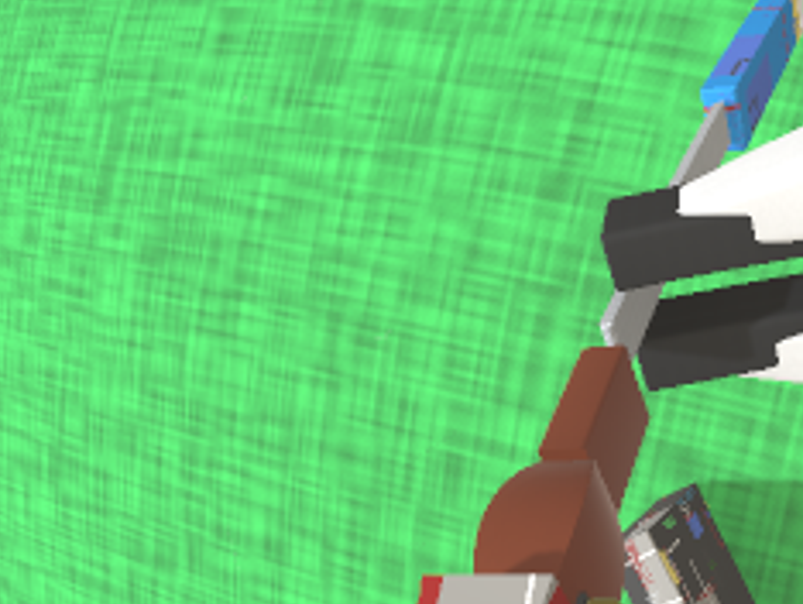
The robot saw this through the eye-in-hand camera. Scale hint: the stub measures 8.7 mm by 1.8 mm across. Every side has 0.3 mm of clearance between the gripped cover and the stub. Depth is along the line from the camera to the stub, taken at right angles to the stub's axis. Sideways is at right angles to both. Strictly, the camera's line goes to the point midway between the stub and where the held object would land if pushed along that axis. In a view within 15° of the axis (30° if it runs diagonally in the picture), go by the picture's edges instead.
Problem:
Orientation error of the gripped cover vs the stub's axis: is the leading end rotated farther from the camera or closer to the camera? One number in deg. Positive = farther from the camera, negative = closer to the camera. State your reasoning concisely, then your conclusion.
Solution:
If it were straight, the gripped cover would be seen about 46° from end-on
It's seen about 46° from end-on
Its rear end leans 46 - 46 = 0°
So: 0
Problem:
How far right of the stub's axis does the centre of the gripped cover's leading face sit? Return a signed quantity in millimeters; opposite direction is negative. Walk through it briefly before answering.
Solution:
Leading end at (617, 383), stub at (613, 351)
Gap along the axis ≈ 5.2 mm
Pushed straight on, it lands at (627, 357)
Its miss has a component of 16.1 px right
Scale that way ≈ 7.31 px/mm
Offset = 16.1 / 7.31 = 2.2 mm
So: 2.2
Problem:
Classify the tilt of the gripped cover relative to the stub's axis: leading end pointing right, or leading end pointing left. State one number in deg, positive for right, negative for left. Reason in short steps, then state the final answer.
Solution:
Leading end at (617, 383)
30 mm back along its center line: (549, 568)
If it were straight, that would be at (549, 568)
The difference has a component of 0.2 px right
At about 8.84 px/mm, that's 0.2 / 8.84 = 0.0 mm
Its rear end leans asin(0.0 / 30) = 0° that way
So: 0
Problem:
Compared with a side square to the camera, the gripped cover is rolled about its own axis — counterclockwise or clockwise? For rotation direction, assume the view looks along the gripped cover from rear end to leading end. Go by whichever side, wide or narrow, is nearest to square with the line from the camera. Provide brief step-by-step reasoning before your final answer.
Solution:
Across its leading end, its midline runs from (596, 384) to (639, 382)
Square to the camera, that would run from (595, 374) to (639, 391)
So it's rolled about 32° counterclockwise
So: Counterclockwise
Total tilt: 0°
